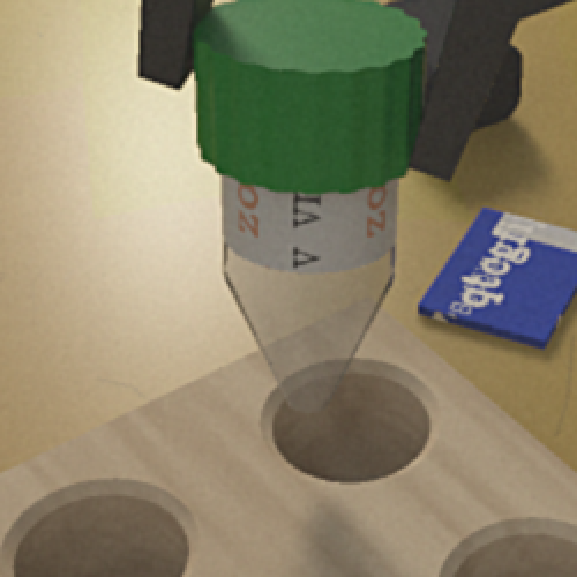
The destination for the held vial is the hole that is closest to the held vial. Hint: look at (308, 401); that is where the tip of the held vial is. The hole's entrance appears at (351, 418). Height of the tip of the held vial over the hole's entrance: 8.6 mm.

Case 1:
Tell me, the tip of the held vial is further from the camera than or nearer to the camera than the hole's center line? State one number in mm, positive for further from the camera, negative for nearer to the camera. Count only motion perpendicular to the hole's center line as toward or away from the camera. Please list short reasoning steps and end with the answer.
Tip at (308, 401), hole at (351, 418)
Gap along the axis ≈ 8.6 mm
Pushed straight in, it lands at (311, 446)
Its miss has a component of 26.2 px nearer to the camera
Scale that way ≈ 4.93 px/mm
Offset = 26.2 / 4.93 = 5.3 mm
So: -5.3
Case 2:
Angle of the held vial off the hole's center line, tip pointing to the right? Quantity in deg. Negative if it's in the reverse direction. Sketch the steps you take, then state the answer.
Tip at (308, 401)
50 mm back along its center line: (311, 46)
If it were straight, that would be at (289, 83)
The difference has a component of 23.0 px to the right
At about 8.63 px/mm, that's 23.0 / 8.63 = 2.7 mm
Its back end leans asin(2.7 / 50) = 3° that way, so its tip points to the left
So: -3
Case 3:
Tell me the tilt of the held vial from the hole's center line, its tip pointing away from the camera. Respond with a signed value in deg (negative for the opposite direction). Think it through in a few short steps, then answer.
If it were straight, the held vial would be seen about 47° from end-on
It's seen about 58° from end-on
Its back end leans 58 - 47 = 11° further from the camera, so its tip points nearer to the camera
So: -11
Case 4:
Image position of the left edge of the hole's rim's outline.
(271, 422)
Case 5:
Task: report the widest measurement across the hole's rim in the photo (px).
159 px
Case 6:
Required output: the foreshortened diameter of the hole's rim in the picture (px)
109 px
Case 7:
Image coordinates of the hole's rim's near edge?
(354, 475)
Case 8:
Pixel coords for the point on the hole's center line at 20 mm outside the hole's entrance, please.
(347, 311)
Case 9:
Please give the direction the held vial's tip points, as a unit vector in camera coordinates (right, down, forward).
[-0.07, 0.83, 0.56]
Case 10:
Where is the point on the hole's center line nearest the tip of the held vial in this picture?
(349, 373)
